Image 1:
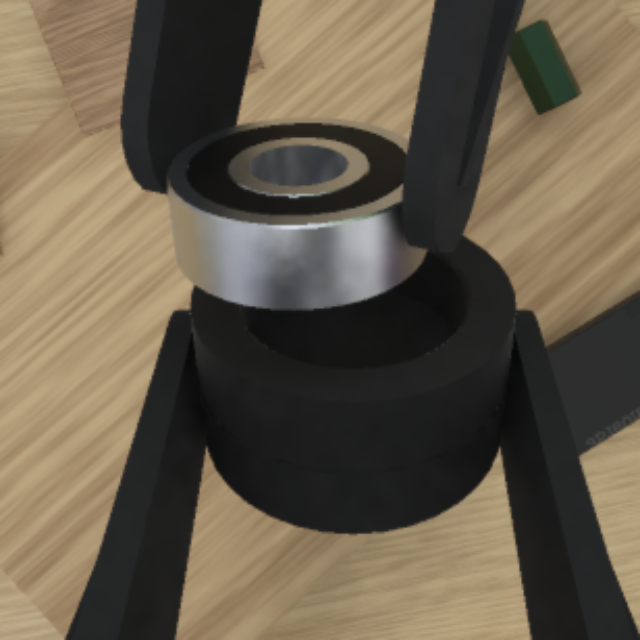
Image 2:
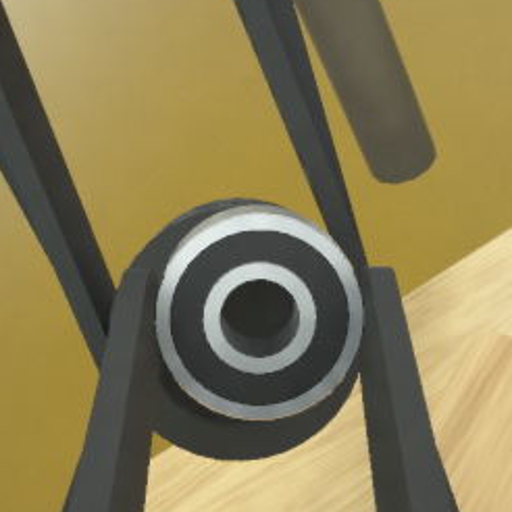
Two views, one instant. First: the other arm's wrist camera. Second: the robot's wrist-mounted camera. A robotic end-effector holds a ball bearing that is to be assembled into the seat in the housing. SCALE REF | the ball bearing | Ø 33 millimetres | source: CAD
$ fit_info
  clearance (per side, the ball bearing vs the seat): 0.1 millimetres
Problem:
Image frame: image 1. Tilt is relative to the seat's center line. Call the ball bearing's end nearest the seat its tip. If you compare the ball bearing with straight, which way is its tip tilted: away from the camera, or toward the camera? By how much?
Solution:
Toward the camera, 3.0 degrees

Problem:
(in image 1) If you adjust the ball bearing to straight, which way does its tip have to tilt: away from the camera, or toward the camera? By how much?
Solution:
Away from the camera, 3.0 degrees

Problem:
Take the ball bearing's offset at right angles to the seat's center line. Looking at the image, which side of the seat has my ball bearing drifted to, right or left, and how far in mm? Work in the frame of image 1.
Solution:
Left, 7 mm

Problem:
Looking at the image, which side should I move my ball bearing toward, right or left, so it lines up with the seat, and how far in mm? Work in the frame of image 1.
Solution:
Right, 7 mm

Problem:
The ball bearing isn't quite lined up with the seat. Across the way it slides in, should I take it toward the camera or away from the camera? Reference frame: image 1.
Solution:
away

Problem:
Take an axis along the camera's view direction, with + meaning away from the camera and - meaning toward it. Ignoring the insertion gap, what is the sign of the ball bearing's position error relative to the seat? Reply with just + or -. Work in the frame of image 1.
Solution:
-
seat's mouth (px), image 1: (353, 291)
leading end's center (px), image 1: (302, 240)
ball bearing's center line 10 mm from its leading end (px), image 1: (299, 171)
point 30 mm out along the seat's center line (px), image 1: (353, 99)
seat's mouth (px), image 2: (237, 335)
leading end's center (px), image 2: (257, 302)
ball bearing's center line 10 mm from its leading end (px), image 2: (259, 317)
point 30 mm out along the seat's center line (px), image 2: (232, 381)
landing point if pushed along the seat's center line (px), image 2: (257, 289)
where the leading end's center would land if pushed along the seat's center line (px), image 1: (304, 318)
